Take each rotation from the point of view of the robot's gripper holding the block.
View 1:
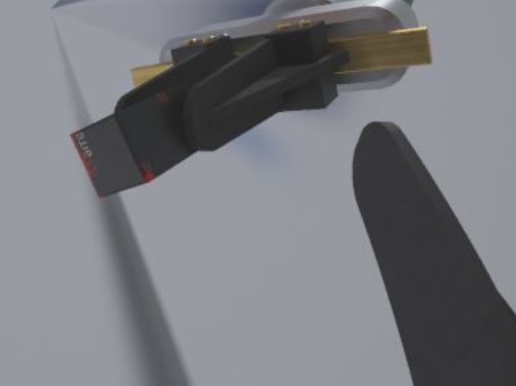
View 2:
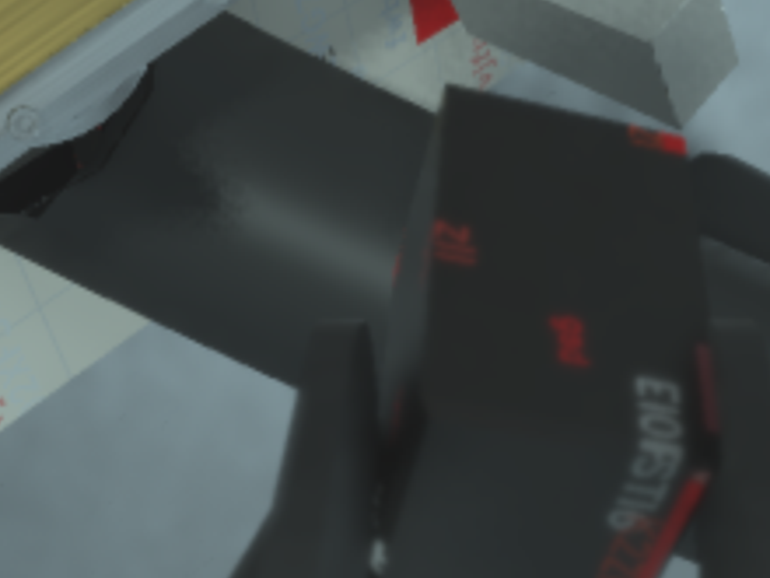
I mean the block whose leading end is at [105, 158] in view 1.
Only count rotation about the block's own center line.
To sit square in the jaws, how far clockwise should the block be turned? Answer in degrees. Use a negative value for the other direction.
-15.3
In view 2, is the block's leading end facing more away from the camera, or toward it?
Away
